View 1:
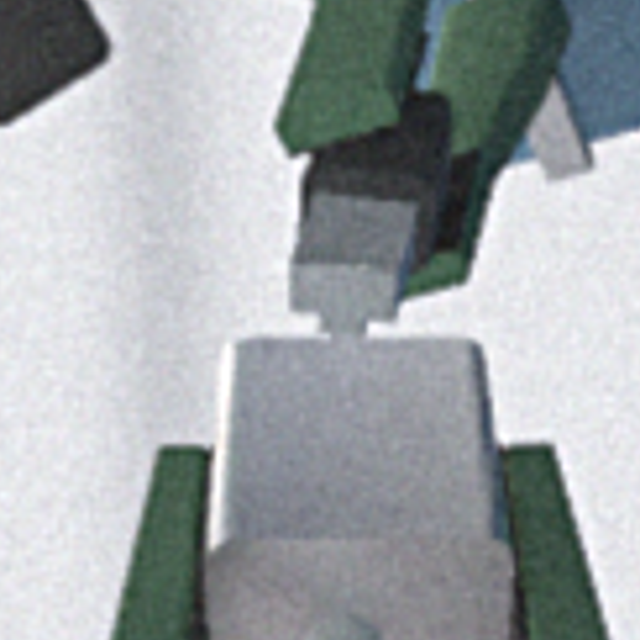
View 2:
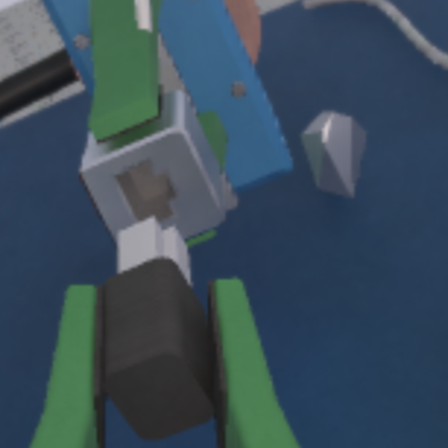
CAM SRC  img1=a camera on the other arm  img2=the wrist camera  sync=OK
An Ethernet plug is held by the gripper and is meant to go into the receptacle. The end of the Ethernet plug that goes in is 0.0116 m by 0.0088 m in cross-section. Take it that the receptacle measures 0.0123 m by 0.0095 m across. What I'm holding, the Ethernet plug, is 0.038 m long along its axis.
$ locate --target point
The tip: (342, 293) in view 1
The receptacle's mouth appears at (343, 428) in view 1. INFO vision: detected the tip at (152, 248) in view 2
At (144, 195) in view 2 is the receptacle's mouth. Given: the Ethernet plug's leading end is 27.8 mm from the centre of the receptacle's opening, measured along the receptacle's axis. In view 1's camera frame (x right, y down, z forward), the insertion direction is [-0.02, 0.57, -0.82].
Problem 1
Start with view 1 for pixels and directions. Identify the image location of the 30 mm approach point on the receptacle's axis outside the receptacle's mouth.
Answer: (341, 263)
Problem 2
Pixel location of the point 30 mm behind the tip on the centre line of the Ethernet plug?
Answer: (384, 161)
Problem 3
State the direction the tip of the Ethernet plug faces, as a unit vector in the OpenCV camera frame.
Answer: [-0.19, 0.58, -0.79]
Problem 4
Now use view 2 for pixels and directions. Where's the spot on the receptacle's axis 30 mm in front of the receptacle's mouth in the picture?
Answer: (139, 258)
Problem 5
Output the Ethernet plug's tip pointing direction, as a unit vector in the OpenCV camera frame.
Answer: [0.03, -0.59, 0.81]
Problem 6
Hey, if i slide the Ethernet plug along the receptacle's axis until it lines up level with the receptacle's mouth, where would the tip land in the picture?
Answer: (155, 191)
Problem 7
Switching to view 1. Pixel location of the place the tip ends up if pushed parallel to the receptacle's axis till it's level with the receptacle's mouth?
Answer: (344, 450)
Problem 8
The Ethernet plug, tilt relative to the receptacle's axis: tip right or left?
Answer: Left
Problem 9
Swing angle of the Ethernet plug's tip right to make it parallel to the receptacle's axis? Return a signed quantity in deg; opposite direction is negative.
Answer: +10.0
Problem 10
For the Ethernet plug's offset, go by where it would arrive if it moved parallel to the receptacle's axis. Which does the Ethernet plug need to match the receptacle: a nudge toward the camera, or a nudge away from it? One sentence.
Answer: It needs a nudge toward the camera.
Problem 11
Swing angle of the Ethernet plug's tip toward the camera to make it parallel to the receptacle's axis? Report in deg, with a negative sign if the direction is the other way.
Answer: +1.1
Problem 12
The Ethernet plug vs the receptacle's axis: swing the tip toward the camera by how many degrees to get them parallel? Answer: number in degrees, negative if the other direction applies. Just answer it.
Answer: +1.1
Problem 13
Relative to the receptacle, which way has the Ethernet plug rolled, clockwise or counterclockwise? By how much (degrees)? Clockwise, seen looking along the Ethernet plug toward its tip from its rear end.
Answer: Counterclockwise, 2.6 degrees
